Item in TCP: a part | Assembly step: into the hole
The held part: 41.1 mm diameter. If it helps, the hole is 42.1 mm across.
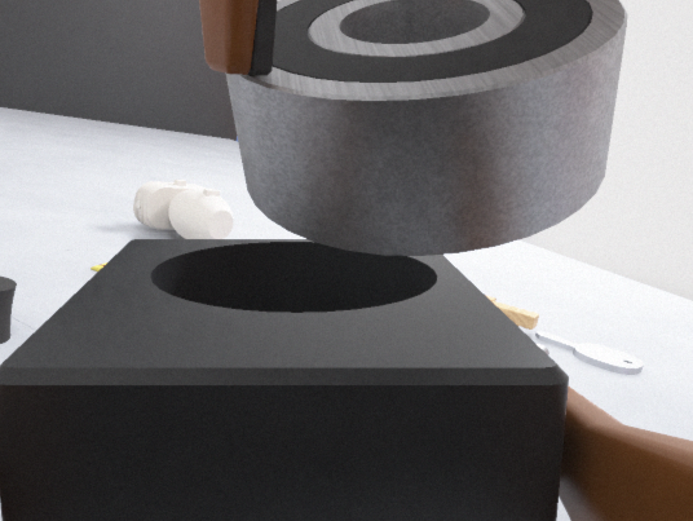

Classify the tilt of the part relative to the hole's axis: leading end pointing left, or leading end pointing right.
right

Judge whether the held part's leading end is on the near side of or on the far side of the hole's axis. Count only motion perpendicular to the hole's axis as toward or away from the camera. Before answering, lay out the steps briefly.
Leading end at (416, 154), hole at (293, 270)
Gap along the axis ≈ 18.6 mm
Pushed straight in, it lands at (410, 305)
Its miss has a component of 32.1 px to the near side
Scale that way ≈ 1.93 px/mm
Offset = 32.1 / 1.93 = 16.6 mm
So: near side

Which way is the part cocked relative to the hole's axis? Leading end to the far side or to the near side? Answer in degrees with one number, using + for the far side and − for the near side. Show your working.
If it were straight, the part would be seen about 86° from end-on
It's seen about 62° from end-on
Its tail end leans 86 - 62 = 24° to the near side, so its leading end points to the far side
So: 24

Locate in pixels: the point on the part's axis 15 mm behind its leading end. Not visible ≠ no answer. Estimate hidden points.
(413, 28)

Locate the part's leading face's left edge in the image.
(247, 167)

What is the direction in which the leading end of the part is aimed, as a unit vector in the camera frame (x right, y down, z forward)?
[0.13, 0.82, 0.55]

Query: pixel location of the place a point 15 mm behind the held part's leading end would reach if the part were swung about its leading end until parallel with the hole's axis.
(421, 22)

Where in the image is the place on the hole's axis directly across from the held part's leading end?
(293, 144)

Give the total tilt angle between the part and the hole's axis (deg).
24°
